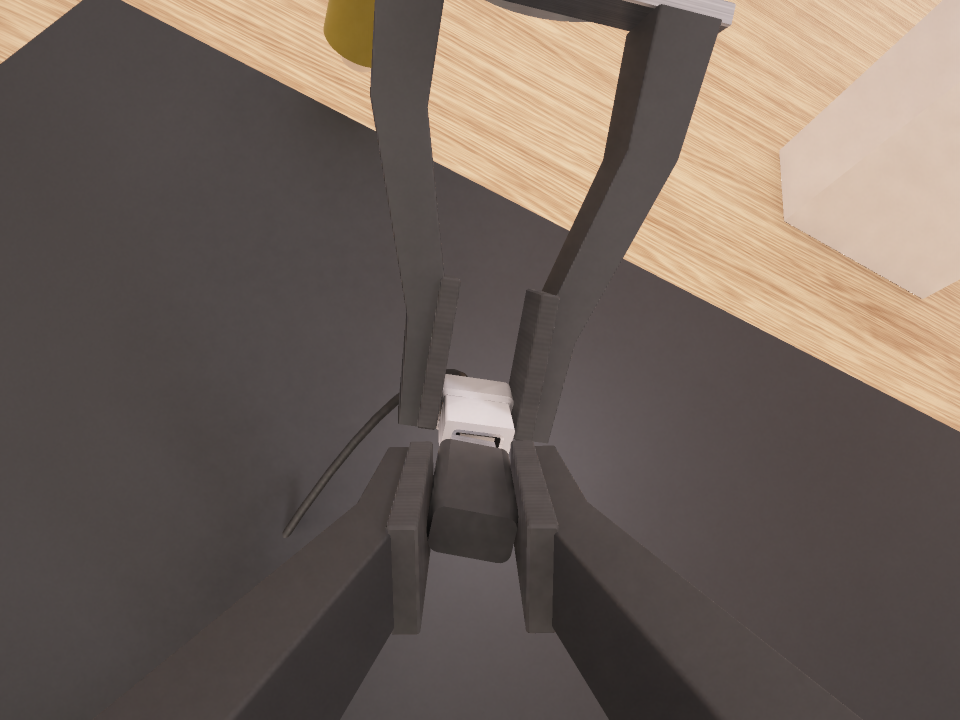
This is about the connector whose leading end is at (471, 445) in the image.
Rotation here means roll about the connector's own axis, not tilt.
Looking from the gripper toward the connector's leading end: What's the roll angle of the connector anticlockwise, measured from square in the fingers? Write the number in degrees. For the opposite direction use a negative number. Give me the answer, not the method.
-12
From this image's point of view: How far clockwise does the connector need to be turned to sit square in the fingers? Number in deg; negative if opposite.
-12
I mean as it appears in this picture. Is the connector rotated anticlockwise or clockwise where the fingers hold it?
Clockwise
